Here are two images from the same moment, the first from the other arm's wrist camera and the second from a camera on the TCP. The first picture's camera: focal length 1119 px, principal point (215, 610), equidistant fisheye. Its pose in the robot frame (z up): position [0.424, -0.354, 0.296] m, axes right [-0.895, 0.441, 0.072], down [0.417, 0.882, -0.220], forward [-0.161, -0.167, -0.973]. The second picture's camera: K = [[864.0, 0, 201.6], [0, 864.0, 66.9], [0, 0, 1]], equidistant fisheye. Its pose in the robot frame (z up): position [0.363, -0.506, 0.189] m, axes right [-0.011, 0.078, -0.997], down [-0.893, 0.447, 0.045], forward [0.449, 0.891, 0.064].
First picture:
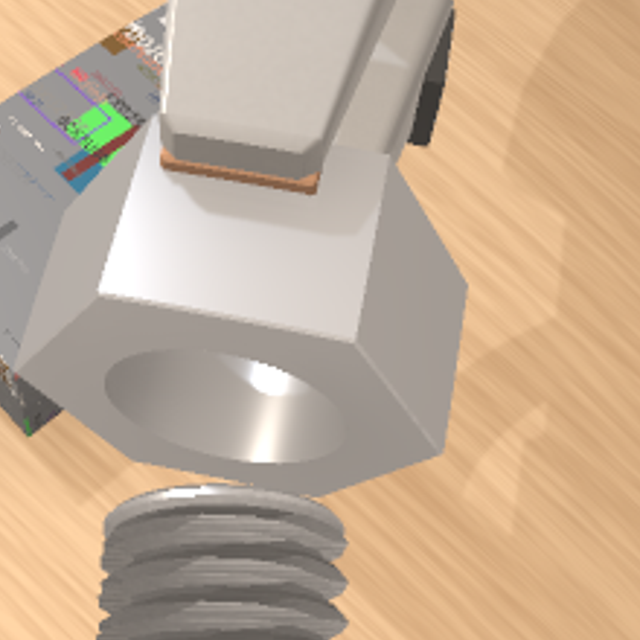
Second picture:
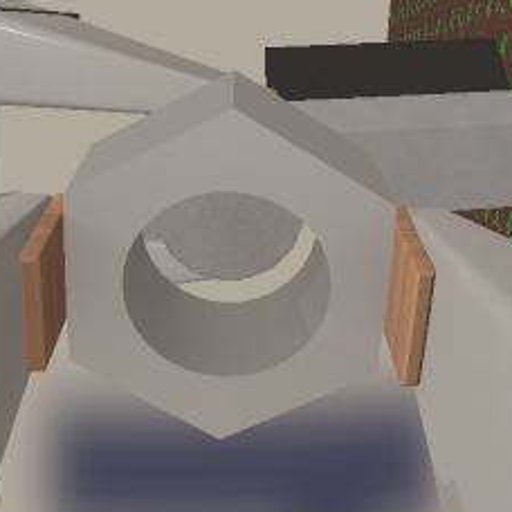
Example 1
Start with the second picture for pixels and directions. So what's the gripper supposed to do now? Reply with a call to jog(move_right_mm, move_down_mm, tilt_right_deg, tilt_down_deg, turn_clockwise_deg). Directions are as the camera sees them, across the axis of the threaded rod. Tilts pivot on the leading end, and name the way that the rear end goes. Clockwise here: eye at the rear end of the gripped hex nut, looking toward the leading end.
jog(0.0, 0.2, 1, -11, 0)
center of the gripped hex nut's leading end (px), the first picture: (224, 411)
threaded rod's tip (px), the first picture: (223, 524)
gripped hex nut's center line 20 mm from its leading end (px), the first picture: (263, 246)
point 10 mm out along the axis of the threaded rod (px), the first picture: (225, 429)
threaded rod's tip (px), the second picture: (228, 209)
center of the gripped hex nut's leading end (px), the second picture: (228, 224)
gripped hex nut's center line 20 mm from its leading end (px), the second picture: (226, 287)
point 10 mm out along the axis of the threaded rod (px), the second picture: (228, 222)
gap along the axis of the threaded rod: 12.0 mm
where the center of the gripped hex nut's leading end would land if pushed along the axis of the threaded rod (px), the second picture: (228, 208)
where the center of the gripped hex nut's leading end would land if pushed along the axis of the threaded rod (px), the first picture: (222, 524)
